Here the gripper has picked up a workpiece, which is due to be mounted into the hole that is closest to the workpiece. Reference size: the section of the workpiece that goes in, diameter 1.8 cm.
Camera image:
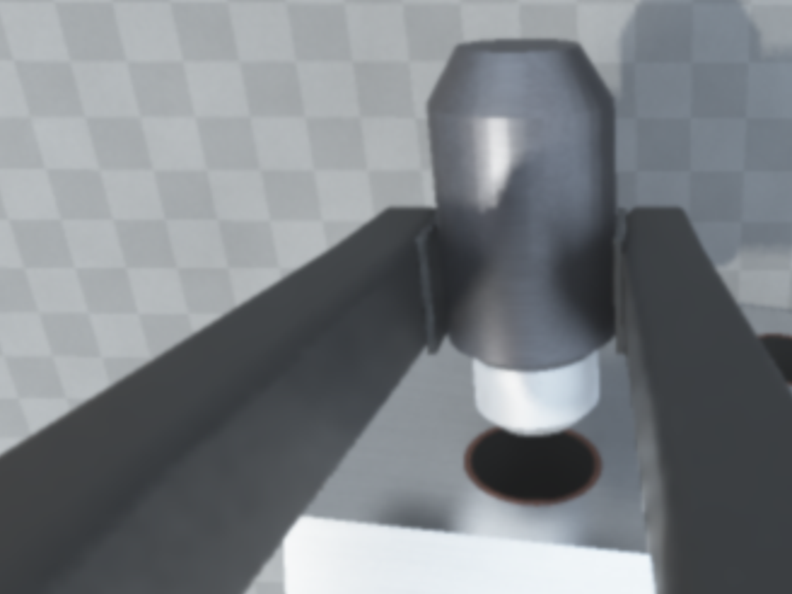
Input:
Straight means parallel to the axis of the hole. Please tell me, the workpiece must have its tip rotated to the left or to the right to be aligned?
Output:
To the left.
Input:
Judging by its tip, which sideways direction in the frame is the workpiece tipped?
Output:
Right
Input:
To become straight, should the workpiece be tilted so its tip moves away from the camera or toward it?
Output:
It should be tilted so its tip moves away from the camera.
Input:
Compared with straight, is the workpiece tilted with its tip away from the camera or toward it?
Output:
It's tilted with its tip toward the camera.
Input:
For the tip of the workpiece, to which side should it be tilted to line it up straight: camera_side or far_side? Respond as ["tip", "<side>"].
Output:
["tip", "far_side"]
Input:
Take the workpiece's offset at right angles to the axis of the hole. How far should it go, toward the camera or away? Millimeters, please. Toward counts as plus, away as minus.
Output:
+2.3 mm
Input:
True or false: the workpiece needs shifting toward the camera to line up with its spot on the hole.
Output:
True
